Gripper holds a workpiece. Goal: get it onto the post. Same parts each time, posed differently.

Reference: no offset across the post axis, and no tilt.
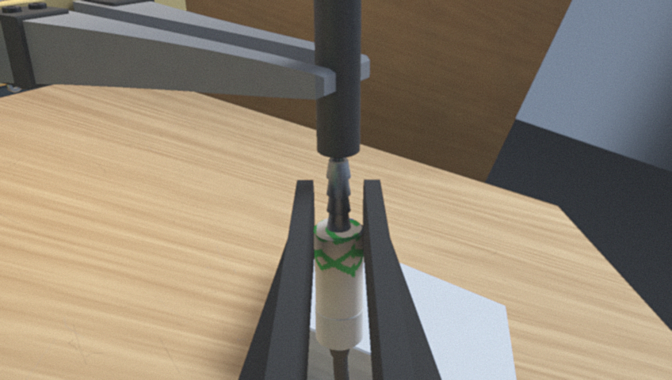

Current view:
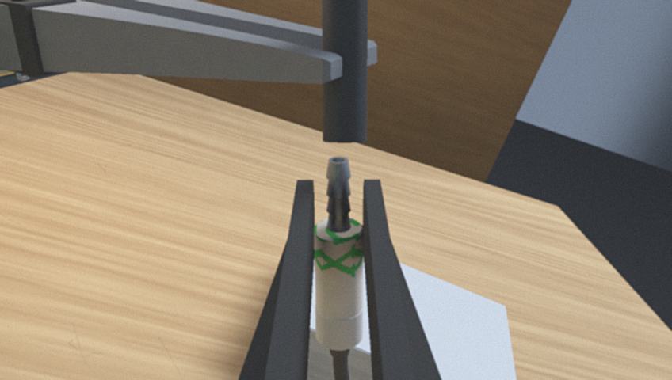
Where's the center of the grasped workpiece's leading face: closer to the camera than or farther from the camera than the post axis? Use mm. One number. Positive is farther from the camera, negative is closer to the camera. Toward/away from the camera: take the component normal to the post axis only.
-2.1
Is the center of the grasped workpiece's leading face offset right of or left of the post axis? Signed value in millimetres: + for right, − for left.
1.6
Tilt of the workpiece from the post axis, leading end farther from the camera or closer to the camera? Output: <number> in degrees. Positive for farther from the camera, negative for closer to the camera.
-17
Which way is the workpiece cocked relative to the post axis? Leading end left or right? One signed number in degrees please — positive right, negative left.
0
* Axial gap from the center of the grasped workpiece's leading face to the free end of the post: 5.6 mm

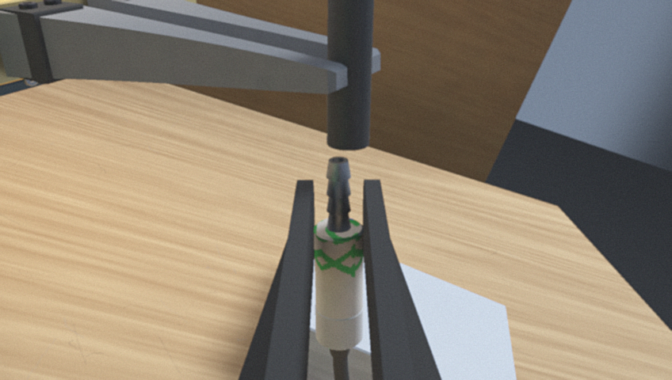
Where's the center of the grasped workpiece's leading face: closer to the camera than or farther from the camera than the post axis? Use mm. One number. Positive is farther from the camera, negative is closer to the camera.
3.2
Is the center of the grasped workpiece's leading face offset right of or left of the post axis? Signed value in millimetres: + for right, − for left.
2.4
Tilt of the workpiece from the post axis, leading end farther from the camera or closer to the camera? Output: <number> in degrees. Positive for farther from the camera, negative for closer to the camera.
-3
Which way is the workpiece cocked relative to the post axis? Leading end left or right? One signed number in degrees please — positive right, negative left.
-1
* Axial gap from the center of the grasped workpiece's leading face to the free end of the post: 2.9 mm

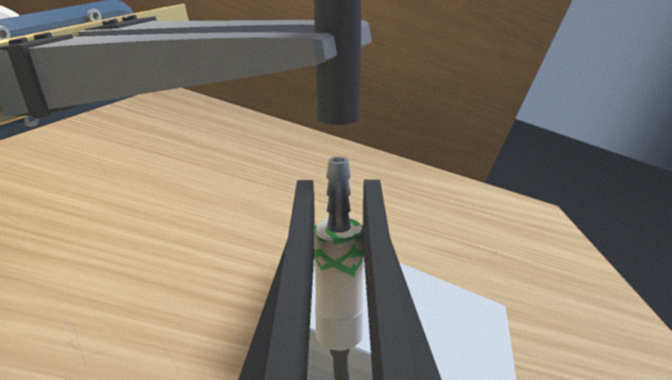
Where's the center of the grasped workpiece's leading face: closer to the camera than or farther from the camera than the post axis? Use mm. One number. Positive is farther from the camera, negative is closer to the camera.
-0.1
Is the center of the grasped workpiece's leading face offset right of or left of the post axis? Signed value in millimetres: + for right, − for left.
0.1
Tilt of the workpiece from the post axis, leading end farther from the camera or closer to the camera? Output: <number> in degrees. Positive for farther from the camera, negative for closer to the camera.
0
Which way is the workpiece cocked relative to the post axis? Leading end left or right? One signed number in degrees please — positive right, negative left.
0
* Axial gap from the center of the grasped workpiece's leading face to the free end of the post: 10.9 mm

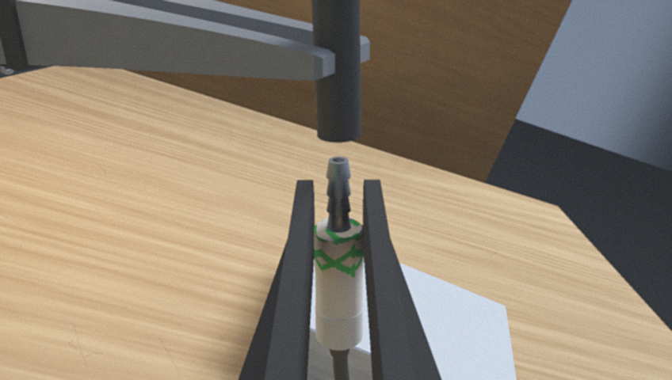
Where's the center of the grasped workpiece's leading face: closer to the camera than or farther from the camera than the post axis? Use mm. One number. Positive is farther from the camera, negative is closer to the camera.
-2.2
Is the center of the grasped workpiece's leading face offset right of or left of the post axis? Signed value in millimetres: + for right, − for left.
0.2
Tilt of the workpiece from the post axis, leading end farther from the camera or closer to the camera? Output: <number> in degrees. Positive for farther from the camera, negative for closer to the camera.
-2
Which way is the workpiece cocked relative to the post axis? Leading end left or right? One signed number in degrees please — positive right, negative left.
1
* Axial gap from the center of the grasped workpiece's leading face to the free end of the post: 7.1 mm

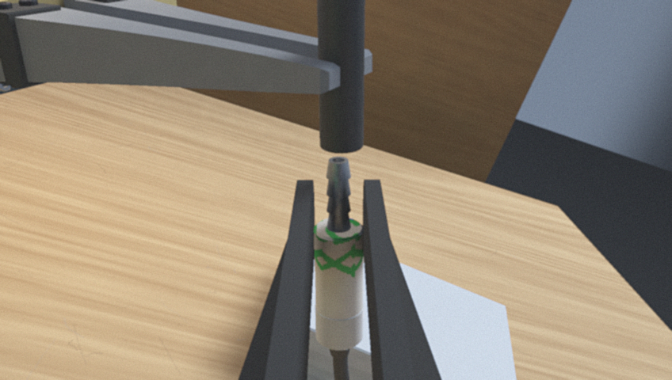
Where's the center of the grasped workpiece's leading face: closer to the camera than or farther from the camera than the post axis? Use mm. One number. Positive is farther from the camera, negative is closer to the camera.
-0.8
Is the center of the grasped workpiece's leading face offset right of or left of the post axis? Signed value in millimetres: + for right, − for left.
0.8
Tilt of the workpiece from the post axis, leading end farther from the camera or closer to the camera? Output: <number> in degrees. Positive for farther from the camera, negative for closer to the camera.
0
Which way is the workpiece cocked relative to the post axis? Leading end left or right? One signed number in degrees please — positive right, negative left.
0
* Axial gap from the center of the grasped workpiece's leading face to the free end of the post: 4.0 mm

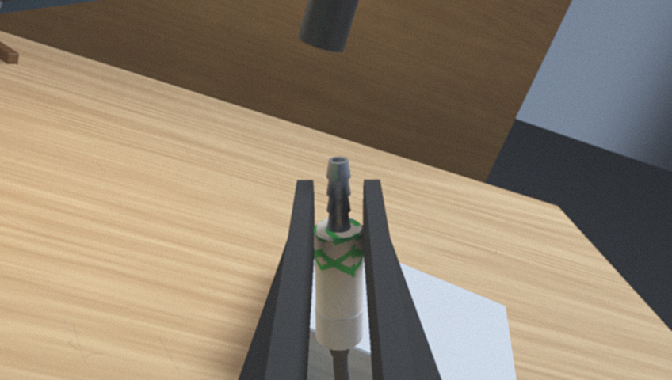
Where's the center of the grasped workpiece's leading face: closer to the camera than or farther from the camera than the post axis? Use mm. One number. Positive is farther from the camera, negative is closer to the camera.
-4.0
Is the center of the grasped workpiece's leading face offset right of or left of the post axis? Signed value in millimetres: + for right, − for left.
-3.9
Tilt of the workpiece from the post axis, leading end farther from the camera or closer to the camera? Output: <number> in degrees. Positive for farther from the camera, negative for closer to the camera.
0
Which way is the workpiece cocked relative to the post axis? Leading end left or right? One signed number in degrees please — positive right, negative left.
-17
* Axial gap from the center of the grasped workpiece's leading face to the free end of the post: 29.8 mm
